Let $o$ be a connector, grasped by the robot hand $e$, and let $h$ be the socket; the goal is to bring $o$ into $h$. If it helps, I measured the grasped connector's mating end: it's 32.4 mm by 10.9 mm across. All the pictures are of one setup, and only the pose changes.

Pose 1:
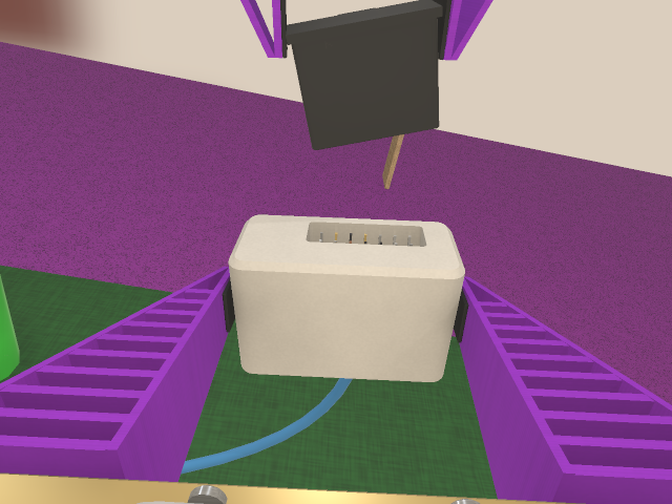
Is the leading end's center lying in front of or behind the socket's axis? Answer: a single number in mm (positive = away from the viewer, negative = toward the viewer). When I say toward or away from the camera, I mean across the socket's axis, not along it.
6.5

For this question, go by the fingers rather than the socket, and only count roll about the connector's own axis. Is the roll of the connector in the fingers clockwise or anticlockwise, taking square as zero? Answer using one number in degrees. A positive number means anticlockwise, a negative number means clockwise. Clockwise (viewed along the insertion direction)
0

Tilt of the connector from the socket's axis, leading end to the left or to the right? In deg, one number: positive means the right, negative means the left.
10

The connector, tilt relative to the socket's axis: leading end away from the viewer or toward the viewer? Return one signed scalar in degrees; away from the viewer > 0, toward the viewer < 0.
6

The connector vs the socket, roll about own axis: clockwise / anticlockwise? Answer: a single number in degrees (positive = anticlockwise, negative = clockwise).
7

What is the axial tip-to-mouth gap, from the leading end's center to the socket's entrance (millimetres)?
27.0

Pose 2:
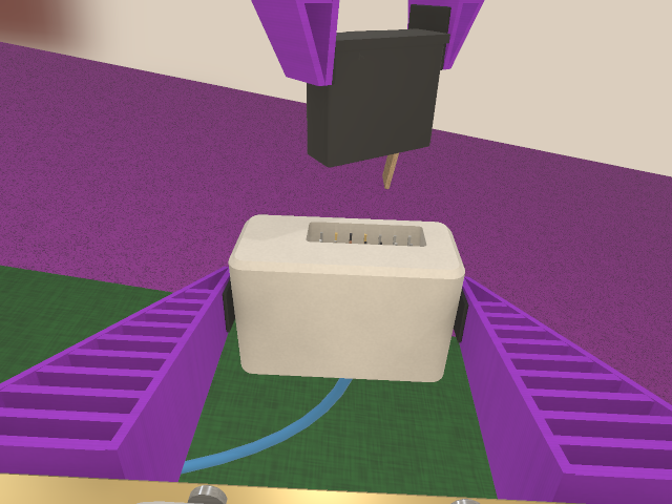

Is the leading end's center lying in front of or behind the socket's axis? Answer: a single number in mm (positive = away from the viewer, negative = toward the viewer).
3.8

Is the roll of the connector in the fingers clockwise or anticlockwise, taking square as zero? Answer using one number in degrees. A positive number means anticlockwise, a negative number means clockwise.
-7

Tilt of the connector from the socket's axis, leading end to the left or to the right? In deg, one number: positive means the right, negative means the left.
0

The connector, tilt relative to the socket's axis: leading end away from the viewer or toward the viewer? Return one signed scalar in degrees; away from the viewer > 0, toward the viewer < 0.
0

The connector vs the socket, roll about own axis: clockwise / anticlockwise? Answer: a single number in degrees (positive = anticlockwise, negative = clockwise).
35

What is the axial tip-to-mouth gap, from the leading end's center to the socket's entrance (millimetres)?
22.9

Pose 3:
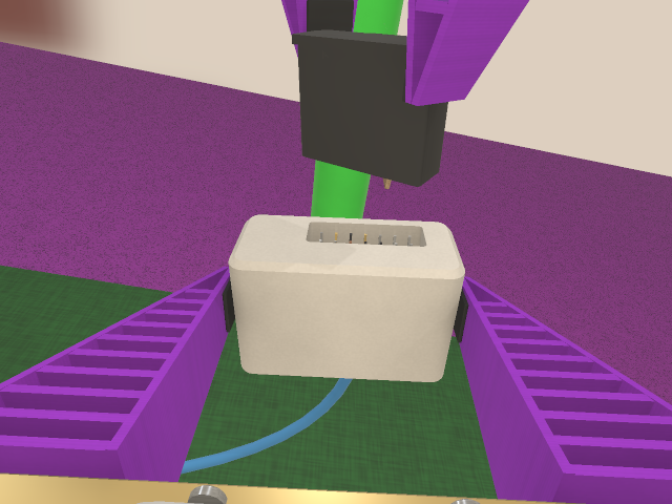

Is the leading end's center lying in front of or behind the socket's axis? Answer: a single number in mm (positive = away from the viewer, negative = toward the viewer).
-7.4

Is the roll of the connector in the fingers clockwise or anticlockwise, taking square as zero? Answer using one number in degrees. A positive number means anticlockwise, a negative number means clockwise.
21

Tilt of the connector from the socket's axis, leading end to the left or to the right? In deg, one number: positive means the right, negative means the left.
1

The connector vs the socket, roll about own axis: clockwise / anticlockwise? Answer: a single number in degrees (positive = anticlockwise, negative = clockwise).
-33

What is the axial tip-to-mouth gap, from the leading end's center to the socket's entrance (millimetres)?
23.5

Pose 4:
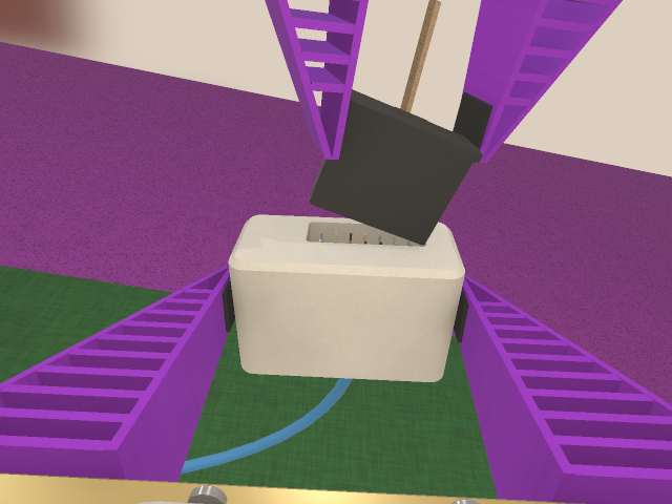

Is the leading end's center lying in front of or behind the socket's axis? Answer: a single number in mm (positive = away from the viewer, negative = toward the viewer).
-2.5

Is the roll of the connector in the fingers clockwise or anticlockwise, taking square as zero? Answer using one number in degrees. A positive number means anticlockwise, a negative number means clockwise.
-19

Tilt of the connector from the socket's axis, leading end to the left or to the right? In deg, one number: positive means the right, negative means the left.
-20

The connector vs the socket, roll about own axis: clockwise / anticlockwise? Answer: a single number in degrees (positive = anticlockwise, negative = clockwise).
0

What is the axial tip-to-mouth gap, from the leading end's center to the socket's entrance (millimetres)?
6.9

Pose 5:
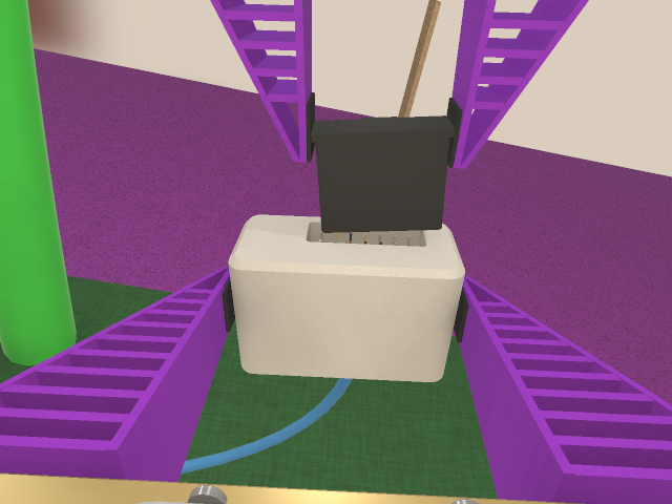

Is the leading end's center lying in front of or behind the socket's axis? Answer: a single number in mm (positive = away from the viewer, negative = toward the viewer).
1.8

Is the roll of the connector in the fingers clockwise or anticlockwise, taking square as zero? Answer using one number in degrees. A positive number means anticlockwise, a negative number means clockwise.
1

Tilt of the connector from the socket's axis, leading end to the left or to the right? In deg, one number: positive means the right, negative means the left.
4

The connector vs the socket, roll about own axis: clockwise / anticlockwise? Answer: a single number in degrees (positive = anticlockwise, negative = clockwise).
1

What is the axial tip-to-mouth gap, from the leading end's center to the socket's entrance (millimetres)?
3.0

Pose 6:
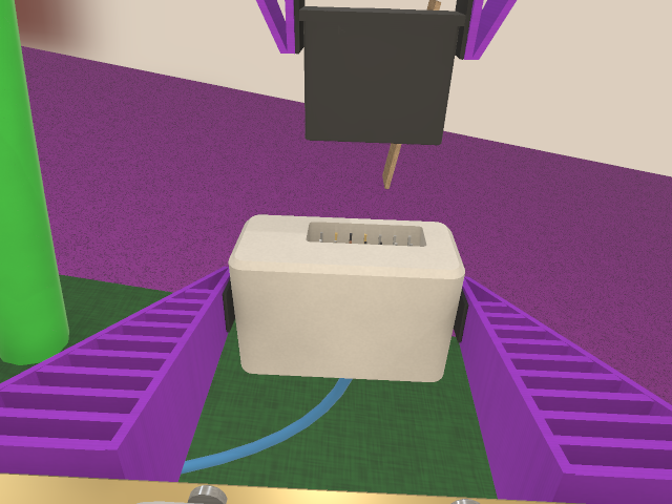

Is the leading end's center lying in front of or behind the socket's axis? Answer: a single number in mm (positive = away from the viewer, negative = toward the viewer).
0.0

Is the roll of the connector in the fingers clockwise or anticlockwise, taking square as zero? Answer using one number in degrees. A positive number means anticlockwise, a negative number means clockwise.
0

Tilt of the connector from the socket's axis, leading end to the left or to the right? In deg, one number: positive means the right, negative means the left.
0

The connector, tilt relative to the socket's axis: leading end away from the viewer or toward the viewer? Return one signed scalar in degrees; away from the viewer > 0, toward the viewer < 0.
0

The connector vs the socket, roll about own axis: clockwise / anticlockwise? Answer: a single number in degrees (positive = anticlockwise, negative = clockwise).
0

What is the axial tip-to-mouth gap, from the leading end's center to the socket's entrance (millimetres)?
27.9

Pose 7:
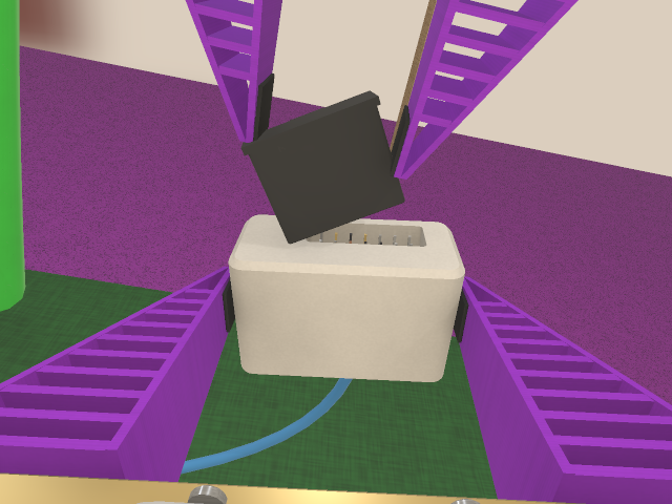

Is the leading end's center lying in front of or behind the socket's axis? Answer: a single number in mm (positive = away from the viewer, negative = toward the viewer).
-2.0

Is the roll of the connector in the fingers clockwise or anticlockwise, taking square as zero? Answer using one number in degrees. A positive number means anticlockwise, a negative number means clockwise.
12

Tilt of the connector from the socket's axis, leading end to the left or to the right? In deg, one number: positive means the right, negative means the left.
21

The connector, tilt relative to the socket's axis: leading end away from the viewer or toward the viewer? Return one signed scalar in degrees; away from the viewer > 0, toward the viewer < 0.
-3

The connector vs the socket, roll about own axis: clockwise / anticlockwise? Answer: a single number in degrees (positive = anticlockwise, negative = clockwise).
10

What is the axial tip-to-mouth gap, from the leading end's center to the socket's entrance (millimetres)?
6.2

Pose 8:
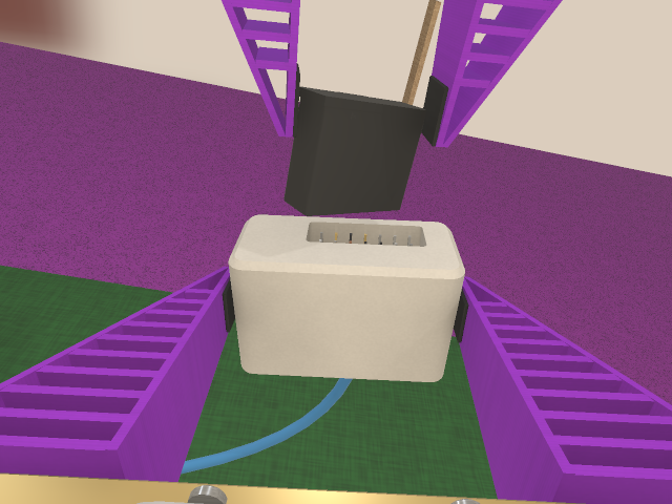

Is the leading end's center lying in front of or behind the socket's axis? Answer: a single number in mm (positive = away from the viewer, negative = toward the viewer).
-2.2

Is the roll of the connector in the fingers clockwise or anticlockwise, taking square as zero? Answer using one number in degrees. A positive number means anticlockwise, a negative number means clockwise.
30

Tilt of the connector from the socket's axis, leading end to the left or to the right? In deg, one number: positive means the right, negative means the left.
-10

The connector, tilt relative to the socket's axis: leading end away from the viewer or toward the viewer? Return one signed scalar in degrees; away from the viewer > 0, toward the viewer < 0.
-9

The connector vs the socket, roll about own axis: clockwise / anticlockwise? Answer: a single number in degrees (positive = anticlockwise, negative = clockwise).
39

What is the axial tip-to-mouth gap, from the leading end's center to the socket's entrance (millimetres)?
9.5
